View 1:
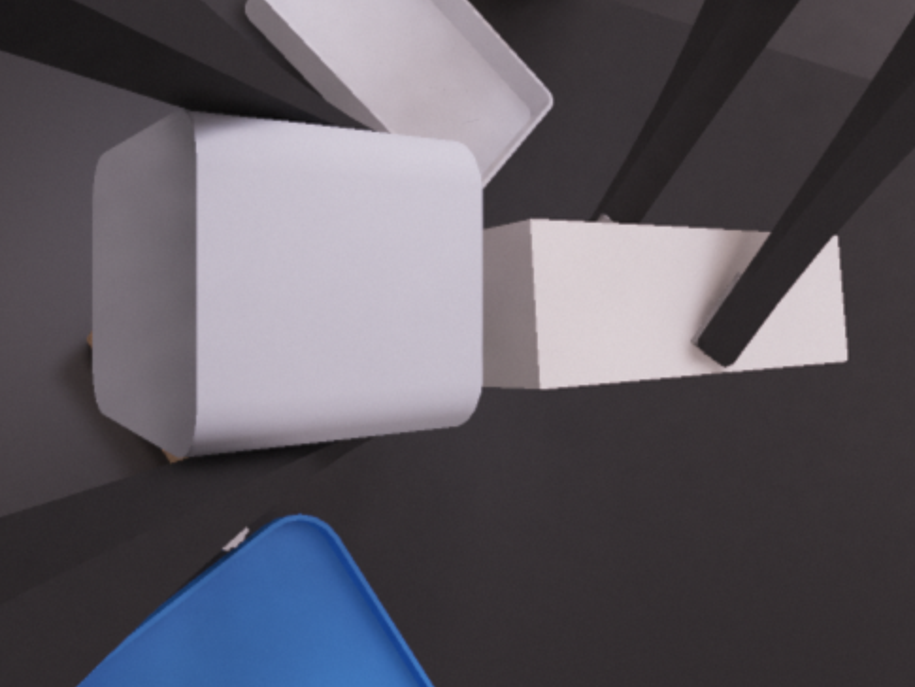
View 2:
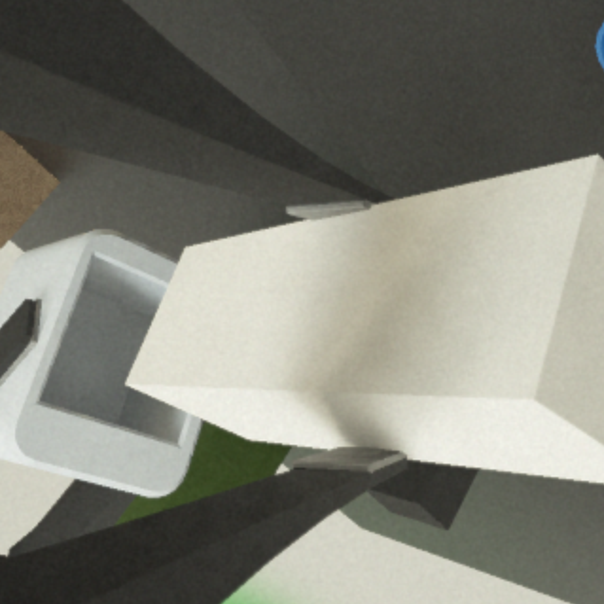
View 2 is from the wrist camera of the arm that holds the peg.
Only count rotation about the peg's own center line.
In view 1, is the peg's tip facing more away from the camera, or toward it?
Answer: Toward
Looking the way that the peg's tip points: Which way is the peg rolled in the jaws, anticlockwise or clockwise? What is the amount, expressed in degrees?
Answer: 26.2 deg clockwise
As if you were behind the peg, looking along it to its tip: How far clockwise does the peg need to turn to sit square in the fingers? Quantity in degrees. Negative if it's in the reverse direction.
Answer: -26.2
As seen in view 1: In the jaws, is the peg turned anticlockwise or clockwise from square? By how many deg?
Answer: 26.2 deg anticlockwise
